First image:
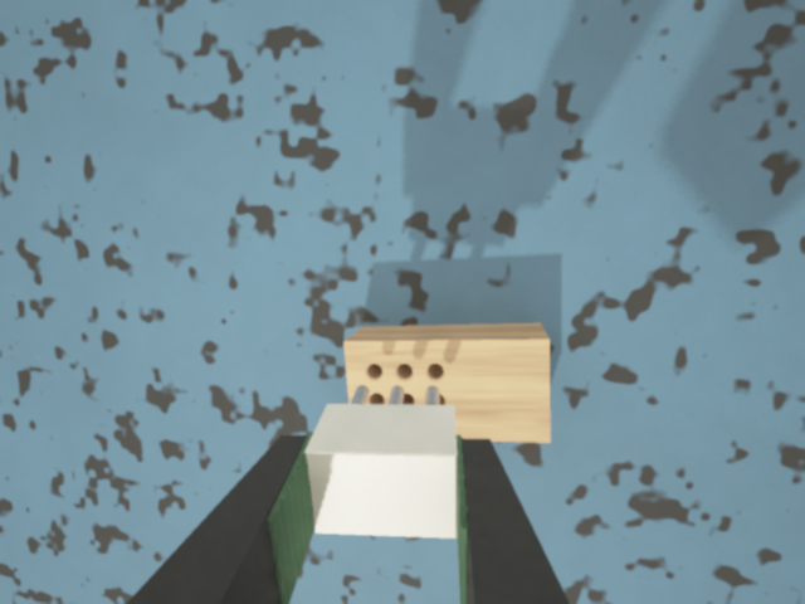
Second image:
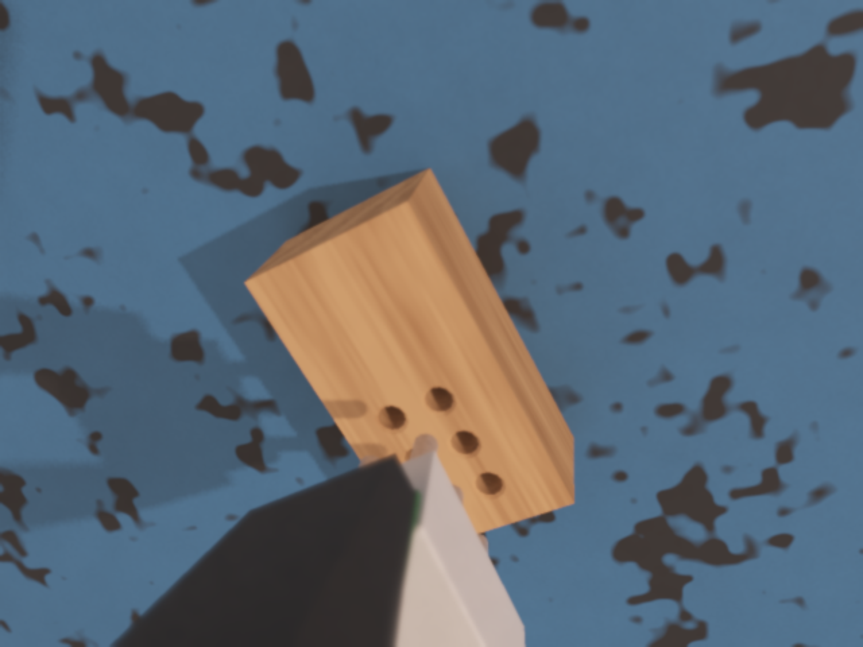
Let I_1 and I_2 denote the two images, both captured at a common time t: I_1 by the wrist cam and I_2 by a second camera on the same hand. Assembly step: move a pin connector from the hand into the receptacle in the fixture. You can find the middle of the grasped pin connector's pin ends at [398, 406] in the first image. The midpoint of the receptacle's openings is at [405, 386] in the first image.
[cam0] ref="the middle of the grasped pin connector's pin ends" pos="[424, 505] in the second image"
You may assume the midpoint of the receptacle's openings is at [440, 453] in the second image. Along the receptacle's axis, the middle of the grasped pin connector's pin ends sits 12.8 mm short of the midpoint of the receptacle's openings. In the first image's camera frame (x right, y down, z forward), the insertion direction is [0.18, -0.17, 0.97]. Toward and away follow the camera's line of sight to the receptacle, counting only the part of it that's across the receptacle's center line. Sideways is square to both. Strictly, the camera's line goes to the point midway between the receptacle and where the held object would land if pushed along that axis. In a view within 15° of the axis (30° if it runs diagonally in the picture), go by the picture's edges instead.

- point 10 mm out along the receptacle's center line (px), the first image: [398, 401]
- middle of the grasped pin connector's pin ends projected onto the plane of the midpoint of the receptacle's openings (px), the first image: [407, 386]

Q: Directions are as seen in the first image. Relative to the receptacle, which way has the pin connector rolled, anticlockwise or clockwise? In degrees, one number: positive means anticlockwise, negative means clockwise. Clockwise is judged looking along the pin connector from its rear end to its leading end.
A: -2

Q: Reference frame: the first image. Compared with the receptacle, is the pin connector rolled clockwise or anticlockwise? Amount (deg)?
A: 2° clockwise
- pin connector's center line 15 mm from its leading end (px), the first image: [391, 446]
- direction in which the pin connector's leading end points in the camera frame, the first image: [0.08, -0.30, 0.95]

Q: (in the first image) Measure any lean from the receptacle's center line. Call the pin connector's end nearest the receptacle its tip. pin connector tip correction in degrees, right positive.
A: 8

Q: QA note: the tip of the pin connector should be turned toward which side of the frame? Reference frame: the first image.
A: Right
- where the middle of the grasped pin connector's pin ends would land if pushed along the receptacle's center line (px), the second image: [438, 450]

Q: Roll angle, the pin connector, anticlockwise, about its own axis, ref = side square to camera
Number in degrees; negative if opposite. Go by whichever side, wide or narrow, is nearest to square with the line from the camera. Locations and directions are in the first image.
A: +11
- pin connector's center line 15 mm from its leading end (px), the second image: [412, 573]

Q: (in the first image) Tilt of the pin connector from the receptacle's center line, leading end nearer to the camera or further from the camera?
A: nearer
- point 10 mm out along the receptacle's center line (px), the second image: [429, 495]

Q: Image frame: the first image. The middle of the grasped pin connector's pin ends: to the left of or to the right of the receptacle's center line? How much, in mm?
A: 0.5 mm right
